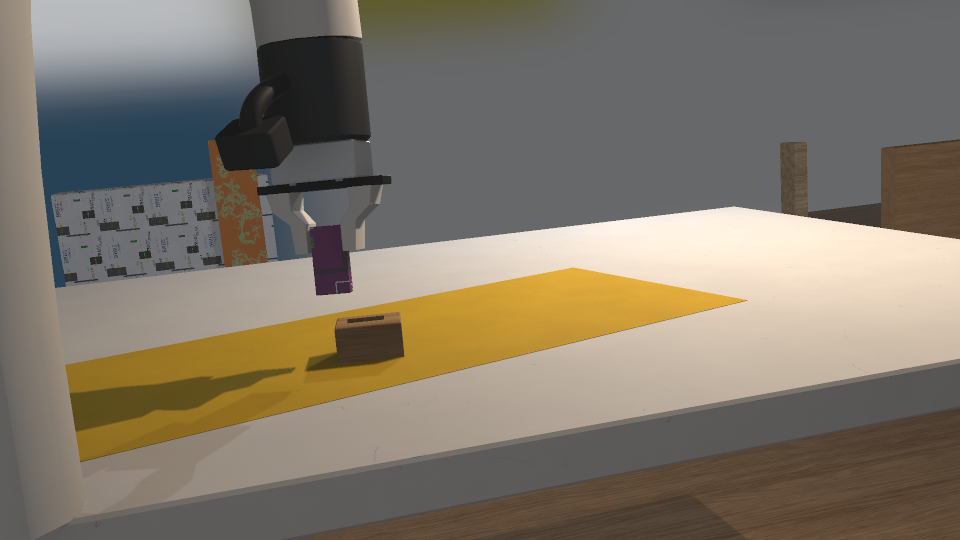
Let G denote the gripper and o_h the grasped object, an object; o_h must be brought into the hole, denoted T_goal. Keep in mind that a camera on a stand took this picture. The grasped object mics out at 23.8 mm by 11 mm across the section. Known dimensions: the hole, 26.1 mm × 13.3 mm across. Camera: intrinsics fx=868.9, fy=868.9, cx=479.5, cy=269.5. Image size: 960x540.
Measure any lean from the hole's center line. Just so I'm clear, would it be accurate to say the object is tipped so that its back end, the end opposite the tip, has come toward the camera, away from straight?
No
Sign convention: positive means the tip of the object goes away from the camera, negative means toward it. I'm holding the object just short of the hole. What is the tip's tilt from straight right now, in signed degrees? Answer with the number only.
-5
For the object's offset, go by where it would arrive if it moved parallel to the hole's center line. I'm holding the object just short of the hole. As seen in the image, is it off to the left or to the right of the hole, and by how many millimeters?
To the left, 19.0 mm
